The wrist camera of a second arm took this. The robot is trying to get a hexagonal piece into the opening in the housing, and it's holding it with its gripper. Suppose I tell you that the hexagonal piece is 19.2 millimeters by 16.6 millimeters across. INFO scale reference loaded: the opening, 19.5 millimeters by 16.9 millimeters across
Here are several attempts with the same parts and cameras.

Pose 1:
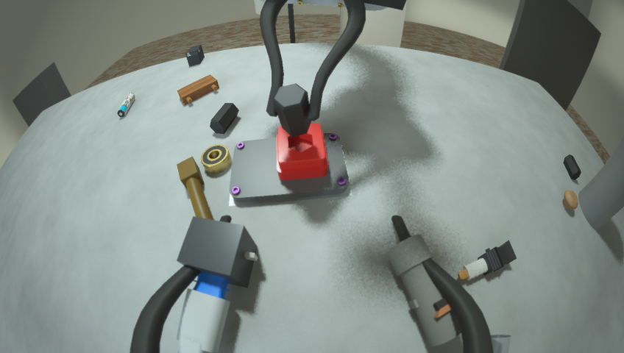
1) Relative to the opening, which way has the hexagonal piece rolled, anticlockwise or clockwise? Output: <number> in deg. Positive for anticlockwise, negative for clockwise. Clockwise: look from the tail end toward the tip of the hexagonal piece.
-23

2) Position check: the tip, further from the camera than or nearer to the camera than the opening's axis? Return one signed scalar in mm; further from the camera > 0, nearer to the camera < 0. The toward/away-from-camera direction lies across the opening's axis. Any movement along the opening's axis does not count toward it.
+1.4

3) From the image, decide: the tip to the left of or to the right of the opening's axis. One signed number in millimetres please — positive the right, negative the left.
-1.2

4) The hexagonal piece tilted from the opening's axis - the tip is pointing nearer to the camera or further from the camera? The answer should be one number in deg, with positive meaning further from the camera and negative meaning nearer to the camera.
+13

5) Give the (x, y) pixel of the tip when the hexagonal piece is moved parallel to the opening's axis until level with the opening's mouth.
[298, 139]

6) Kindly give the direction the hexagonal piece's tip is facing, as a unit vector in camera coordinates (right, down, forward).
[0.08, 0.35, 0.93]

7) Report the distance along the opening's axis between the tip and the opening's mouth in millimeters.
13.7 mm

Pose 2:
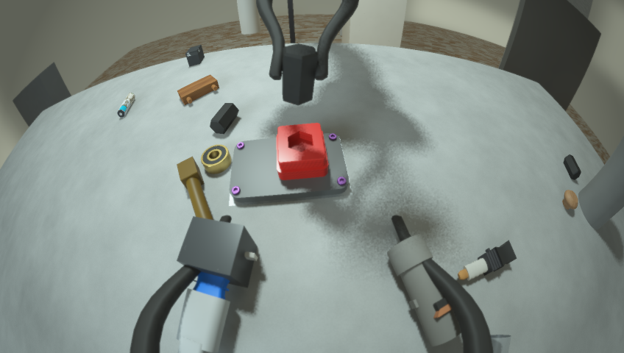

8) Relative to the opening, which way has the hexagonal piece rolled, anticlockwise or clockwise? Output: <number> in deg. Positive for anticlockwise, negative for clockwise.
+3

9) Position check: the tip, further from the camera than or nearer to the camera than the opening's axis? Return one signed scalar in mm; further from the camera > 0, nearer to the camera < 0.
+4.1

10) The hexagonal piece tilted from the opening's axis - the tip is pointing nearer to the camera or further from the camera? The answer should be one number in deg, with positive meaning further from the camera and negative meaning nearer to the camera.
-1

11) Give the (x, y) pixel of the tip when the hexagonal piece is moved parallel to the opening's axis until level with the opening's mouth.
[299, 136]

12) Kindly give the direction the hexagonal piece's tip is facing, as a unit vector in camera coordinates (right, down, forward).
[-0.09, 0.58, 0.81]

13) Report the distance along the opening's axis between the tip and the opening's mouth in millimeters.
34.2 mm

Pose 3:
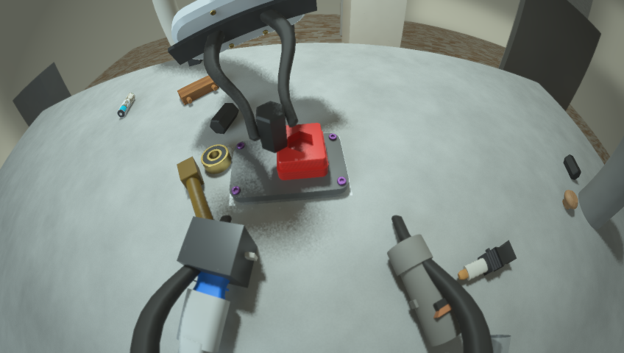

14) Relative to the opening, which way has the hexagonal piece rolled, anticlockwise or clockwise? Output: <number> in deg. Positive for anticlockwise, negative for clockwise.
0

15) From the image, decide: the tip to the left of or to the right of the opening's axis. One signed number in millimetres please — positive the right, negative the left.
-17.1

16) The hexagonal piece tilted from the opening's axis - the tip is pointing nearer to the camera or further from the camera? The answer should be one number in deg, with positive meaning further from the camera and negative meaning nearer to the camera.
+3

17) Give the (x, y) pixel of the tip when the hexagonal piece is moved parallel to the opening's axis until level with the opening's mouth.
[275, 143]

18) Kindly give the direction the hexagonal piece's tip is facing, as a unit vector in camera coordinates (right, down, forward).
[-0.03, 0.52, 0.86]

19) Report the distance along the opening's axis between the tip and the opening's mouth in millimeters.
0.6 mm

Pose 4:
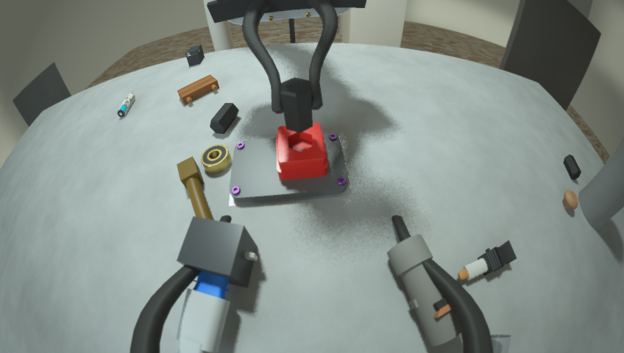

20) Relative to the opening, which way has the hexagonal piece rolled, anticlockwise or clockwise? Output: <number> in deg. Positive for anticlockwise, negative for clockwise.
0

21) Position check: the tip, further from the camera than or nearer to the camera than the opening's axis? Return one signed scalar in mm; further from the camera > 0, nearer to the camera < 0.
+3.4

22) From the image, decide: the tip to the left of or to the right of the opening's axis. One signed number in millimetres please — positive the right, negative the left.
+0.2

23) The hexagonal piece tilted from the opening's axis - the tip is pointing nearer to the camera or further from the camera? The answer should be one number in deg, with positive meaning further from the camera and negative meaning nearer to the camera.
0

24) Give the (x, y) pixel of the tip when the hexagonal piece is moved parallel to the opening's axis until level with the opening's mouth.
[300, 137]

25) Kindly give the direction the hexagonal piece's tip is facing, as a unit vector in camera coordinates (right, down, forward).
[0.04, 0.55, 0.83]

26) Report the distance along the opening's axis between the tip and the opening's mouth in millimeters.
12.9 mm

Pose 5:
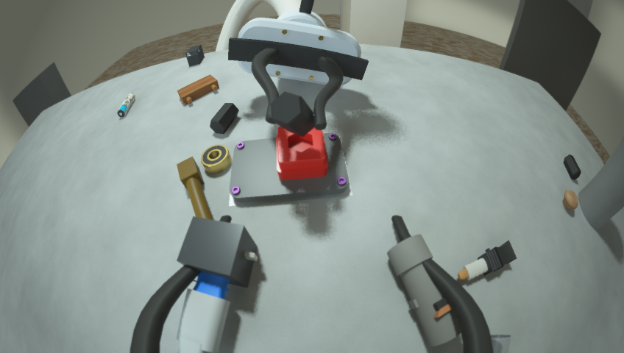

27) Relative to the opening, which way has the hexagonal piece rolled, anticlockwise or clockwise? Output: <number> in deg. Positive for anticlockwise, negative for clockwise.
-2

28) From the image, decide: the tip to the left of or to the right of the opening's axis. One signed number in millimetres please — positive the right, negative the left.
+1.7

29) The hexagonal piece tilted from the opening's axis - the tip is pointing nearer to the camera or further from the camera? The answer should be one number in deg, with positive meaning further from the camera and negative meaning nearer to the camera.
+31

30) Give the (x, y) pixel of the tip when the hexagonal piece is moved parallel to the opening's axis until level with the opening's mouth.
[302, 140]

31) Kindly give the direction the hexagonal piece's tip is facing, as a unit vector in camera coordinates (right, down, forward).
[0.21, 0.03, 0.98]

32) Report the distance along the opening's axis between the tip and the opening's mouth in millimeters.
17.3 mm

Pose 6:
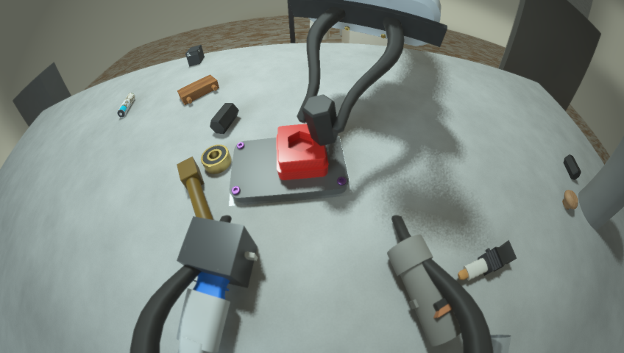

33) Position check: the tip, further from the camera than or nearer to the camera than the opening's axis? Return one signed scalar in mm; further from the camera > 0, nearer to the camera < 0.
+2.0

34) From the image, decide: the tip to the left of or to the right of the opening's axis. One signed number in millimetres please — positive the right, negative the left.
+17.0

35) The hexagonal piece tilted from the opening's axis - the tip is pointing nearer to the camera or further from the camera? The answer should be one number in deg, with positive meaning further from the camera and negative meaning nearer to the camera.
+6

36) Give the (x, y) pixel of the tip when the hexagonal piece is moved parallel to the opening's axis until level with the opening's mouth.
[325, 138]

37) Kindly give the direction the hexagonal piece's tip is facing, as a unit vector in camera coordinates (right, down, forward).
[0.19, 0.46, 0.87]

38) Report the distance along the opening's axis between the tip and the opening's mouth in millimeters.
2.7 mm

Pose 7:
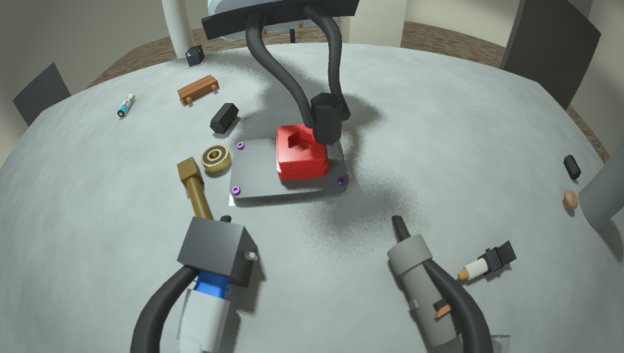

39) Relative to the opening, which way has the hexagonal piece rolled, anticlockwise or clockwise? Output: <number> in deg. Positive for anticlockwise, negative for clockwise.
+13

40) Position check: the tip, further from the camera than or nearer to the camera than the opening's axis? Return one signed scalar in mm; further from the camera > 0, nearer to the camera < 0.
+0.6

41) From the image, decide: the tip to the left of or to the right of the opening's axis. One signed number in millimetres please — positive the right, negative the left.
+17.8

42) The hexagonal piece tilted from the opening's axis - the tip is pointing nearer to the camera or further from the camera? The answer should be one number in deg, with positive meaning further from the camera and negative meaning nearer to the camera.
-5

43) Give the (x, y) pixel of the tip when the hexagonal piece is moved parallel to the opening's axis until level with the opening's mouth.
[326, 139]

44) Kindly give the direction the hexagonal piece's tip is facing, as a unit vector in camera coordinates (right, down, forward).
[0.05, 0.63, 0.78]

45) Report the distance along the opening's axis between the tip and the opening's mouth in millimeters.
2.6 mm

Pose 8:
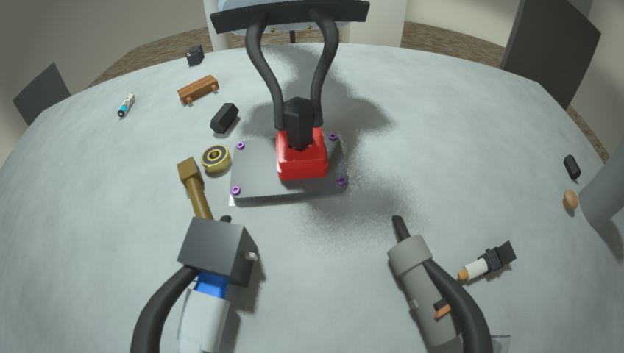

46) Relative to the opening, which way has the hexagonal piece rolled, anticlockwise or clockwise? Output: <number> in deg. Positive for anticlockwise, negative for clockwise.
0

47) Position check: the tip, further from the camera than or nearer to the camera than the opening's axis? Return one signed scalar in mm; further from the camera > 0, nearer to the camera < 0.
0.0

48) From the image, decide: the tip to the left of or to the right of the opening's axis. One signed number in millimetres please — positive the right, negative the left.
0.0

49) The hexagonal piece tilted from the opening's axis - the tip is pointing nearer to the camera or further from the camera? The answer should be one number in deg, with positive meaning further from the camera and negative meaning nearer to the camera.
0

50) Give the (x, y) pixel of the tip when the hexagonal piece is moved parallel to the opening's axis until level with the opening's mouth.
[300, 141]

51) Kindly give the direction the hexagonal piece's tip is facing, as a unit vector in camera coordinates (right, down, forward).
[0.02, 0.55, 0.83]

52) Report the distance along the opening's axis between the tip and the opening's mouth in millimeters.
1.2 mm
